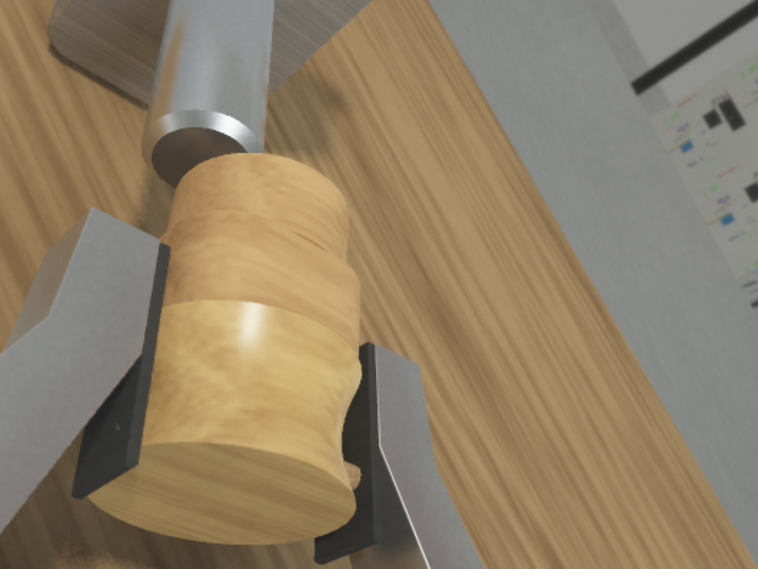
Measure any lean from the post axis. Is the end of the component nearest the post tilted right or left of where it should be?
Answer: right
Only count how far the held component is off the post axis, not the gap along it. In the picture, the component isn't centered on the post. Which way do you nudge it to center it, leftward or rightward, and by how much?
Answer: Leftward, 10.6 mm
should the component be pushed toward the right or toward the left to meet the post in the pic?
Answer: toward the left
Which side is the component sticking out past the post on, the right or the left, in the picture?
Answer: right
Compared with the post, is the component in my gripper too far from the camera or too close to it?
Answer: It's too close to the camera.
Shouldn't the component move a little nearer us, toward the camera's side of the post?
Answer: No
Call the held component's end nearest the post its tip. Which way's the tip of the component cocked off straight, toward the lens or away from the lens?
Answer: Toward
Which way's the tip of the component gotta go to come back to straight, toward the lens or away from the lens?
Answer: Away
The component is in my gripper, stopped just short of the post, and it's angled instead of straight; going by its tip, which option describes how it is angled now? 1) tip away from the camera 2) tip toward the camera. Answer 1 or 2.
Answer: 2
